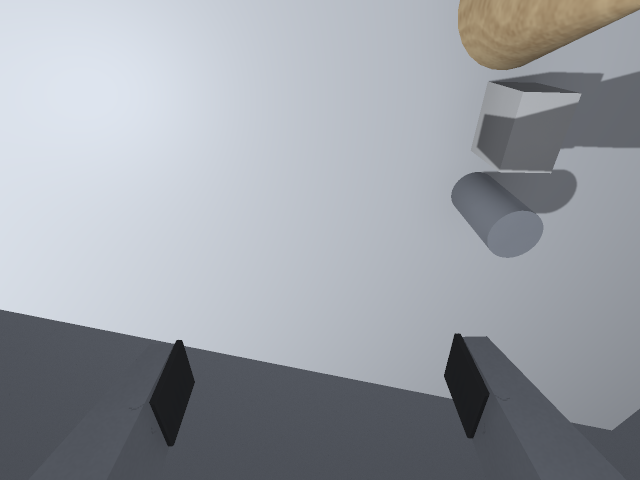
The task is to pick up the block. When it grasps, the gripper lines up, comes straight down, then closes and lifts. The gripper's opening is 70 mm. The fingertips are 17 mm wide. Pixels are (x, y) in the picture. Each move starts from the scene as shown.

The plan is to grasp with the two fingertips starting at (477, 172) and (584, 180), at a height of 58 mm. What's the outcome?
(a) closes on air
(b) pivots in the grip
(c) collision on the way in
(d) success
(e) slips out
a

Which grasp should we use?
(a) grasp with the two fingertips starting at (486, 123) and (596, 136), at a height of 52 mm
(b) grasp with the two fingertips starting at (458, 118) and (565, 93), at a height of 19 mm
(b)

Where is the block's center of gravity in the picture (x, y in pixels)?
(518, 125)

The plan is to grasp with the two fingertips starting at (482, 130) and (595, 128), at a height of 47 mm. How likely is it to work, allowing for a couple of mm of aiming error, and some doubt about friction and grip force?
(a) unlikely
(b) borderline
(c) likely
b
